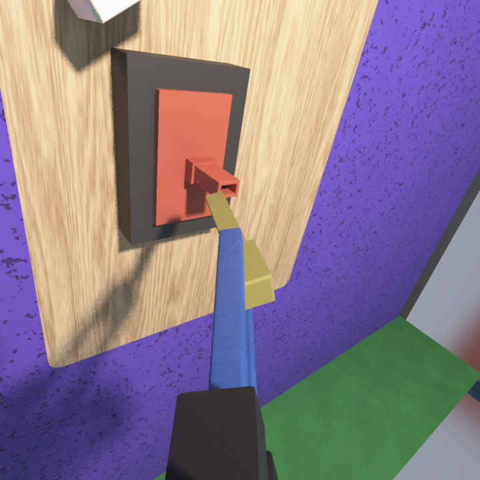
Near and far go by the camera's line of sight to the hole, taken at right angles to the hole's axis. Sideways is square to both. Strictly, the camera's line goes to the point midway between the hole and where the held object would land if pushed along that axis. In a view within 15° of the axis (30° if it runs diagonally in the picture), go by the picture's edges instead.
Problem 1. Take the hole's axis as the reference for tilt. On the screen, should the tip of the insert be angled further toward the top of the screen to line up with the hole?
No

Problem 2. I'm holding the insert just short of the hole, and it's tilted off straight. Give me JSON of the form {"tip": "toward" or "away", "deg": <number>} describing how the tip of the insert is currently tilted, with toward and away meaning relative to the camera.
{"tip": "away", "deg": 17}

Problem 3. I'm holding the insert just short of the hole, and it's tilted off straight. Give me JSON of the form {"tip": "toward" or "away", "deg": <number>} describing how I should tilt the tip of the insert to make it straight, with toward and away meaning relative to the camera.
{"tip": "toward", "deg": 17}

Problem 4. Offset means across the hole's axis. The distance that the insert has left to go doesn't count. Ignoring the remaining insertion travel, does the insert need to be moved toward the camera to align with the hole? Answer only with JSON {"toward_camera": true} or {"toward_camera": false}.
{"toward_camera": false}

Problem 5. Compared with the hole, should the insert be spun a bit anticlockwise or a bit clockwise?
clockwise

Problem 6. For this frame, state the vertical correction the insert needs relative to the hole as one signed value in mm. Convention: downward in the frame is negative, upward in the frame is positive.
+9.2 mm
